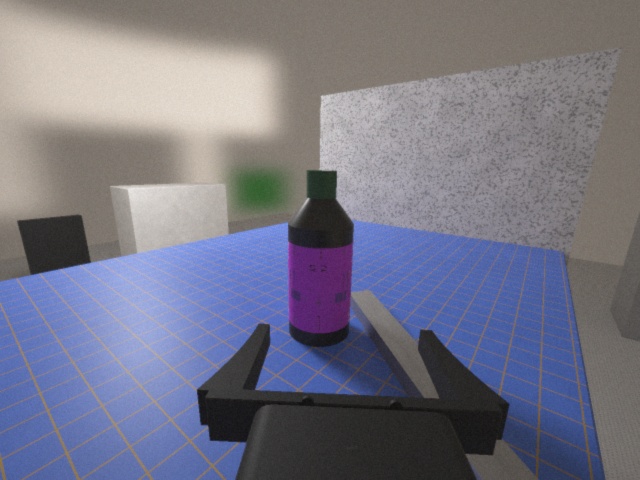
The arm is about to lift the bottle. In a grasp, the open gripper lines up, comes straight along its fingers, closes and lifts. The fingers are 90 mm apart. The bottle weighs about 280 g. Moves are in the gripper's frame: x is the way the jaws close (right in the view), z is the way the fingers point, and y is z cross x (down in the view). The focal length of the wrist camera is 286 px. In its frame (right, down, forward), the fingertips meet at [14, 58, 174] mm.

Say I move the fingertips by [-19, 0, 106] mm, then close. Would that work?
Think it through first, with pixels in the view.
Open fingertips: [273, 271] and [366, 274]
Their height above the table: 66 mm
Way in: clear.
The fingers overlap it by 24 mm from their tips.
Width at the pads: 60 mm
Once gripped, the pads press on it about 15° from head-on.
Weight: about 280 g
Center of mass: [320, 269]
The pads can hold that.
Answer: Yes

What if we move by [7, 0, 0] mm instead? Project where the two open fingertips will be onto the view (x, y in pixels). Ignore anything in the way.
[281, 334] and [430, 339]

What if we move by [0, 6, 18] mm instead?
[275, 326] and [410, 331]

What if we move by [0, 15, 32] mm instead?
[279, 327] and [403, 331]

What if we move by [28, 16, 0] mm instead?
[316, 357] and [462, 363]
